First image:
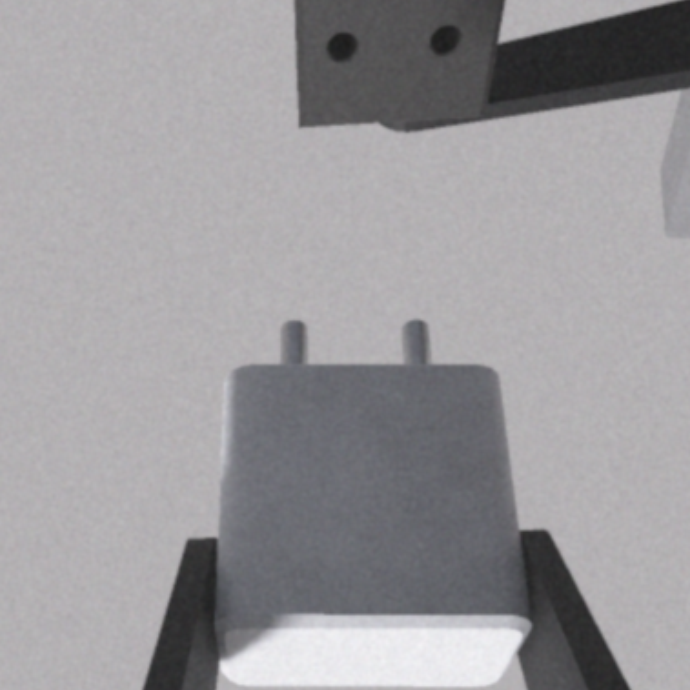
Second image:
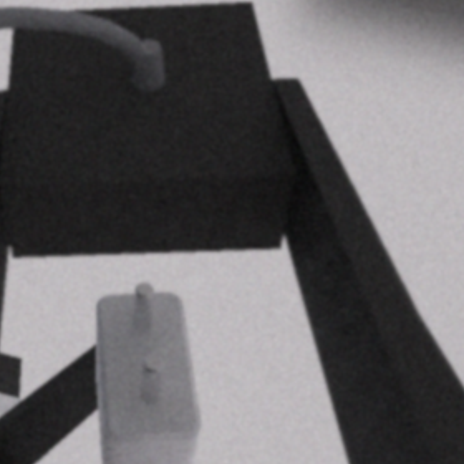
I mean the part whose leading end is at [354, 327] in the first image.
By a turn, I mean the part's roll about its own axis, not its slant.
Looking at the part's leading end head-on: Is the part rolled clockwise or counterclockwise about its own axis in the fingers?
counterclockwise

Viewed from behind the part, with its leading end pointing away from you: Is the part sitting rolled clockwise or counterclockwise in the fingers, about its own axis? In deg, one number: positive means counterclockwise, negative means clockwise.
-2.9

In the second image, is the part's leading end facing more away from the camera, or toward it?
toward
